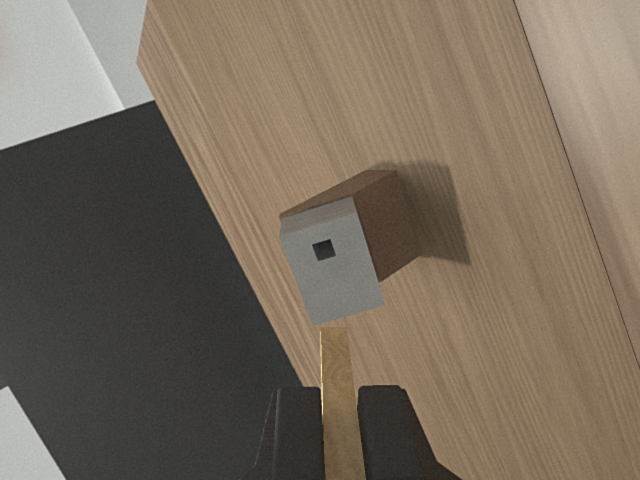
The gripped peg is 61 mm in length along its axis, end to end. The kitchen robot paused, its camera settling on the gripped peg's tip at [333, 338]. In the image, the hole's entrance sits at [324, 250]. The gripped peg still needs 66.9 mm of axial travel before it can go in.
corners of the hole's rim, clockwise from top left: [311, 244], [330, 238], [336, 255], [317, 261]
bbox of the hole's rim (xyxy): [311, 238, 336, 261]
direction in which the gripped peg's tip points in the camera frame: [-0.01, -0.36, 0.93]
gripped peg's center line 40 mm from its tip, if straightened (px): [341, 450]
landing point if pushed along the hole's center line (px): [327, 249]
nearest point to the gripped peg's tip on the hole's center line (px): [329, 339]

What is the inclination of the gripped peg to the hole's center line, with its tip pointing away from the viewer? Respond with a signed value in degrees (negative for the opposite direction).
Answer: 0

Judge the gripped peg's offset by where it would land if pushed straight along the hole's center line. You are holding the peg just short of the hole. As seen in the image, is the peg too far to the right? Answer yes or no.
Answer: Yes

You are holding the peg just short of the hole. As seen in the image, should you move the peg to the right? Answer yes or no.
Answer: No

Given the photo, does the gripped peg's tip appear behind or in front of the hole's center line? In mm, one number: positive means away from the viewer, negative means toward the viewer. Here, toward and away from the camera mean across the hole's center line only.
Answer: -0.4

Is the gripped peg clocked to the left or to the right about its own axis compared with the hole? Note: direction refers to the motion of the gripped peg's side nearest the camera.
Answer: right

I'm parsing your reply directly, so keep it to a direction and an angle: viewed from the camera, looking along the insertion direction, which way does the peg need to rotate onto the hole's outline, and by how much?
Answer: counterclockwise 18°
